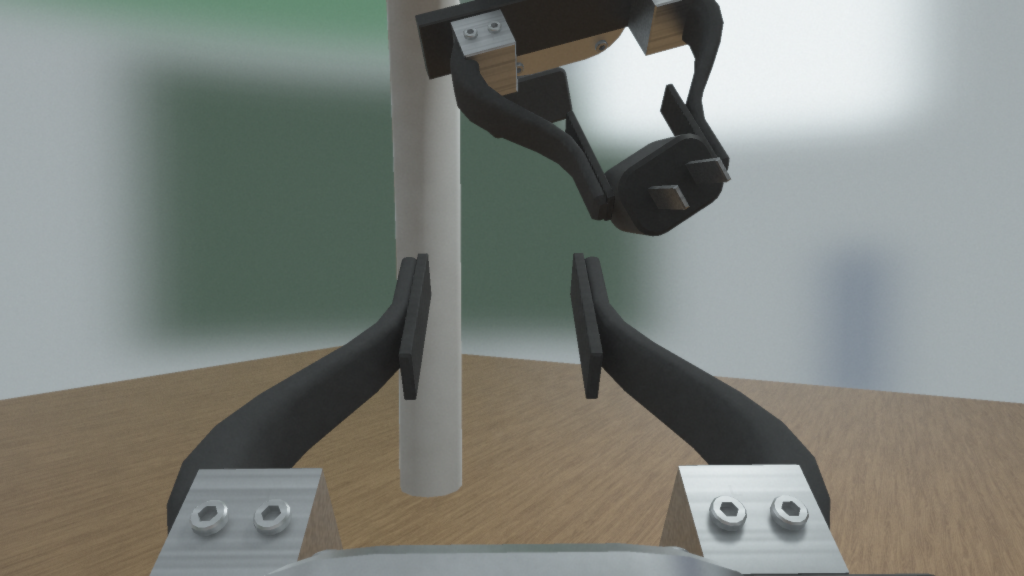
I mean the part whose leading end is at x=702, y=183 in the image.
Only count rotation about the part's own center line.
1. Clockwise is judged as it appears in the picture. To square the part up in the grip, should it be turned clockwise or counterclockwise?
clockwise
